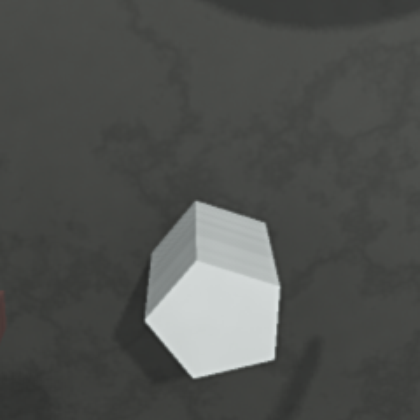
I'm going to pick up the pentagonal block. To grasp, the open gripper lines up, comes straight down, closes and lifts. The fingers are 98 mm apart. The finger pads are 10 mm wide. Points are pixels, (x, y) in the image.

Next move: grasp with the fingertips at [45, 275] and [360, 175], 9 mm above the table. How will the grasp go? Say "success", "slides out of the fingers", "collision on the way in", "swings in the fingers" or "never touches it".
slides out of the fingers
